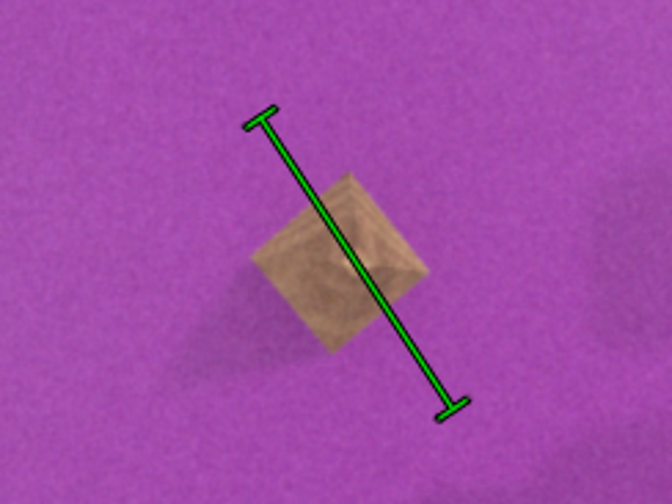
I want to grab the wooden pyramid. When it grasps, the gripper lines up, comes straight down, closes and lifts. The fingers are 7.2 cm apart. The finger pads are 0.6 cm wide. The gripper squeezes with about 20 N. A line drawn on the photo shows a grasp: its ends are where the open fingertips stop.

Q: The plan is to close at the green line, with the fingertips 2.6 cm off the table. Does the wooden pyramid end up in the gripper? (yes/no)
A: yes
